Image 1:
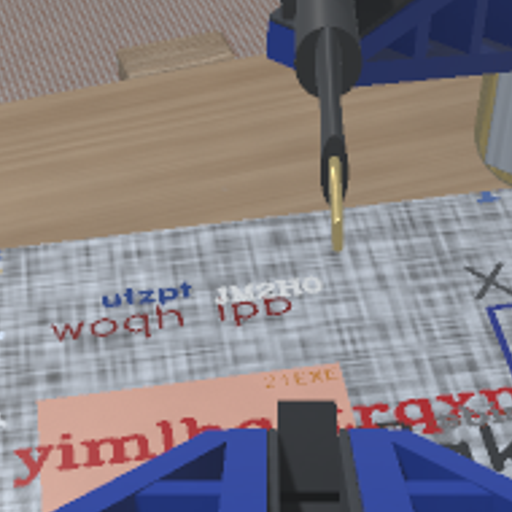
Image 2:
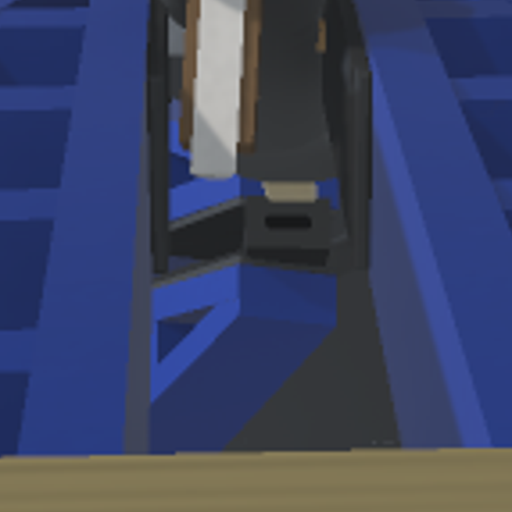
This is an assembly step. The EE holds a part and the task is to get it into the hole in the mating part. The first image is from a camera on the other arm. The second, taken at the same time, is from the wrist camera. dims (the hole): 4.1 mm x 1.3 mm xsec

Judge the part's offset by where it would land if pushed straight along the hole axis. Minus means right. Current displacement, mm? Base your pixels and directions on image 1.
-3.3 mm
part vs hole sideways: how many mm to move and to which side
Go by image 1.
3.3 mm, left
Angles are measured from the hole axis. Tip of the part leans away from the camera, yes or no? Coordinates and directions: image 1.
Yes
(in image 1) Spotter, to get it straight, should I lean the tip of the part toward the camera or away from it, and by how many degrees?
Toward the camera, 5°
